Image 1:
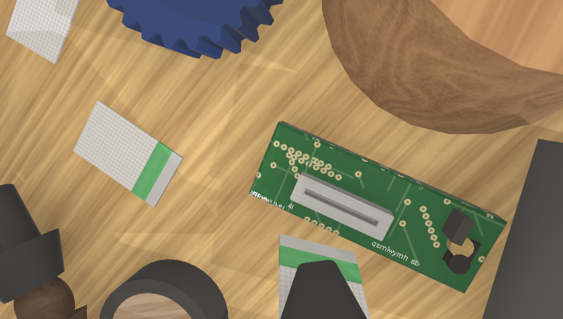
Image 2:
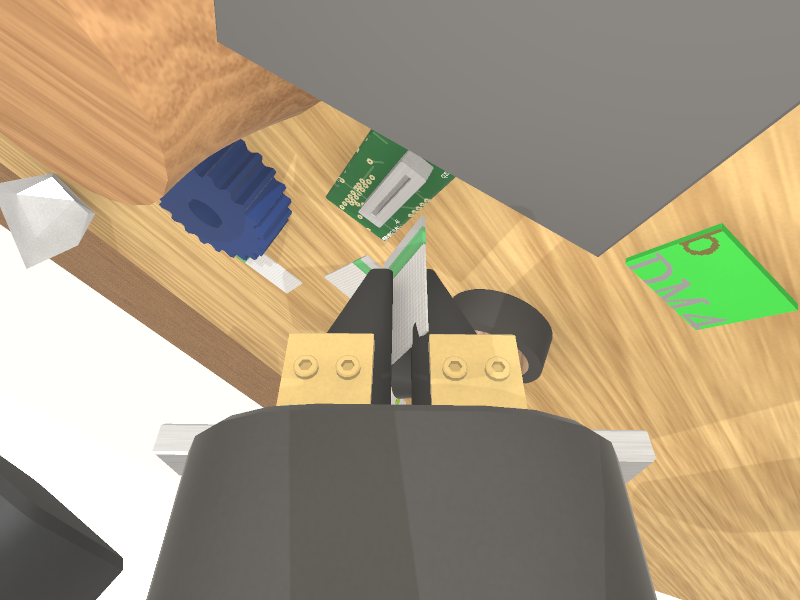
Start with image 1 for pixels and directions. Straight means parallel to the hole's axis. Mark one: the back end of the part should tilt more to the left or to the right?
left

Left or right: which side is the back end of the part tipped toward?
Right

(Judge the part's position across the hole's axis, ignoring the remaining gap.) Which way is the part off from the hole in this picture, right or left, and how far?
Left, 5.4 mm

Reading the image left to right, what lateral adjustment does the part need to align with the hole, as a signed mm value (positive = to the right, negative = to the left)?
+5.4 mm

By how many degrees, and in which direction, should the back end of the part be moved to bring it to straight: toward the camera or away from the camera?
22°, toward the camera

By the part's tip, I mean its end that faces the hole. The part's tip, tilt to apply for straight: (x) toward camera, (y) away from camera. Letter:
y

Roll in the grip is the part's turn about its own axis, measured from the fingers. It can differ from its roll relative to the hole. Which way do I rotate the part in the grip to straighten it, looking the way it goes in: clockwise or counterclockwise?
counterclockwise

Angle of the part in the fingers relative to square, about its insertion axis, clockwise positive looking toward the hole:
+29°

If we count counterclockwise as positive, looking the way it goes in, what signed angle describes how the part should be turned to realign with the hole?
-2°

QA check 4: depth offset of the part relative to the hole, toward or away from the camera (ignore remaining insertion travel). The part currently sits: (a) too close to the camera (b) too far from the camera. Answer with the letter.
b

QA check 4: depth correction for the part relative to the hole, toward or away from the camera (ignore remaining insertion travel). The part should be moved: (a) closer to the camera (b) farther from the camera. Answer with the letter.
a
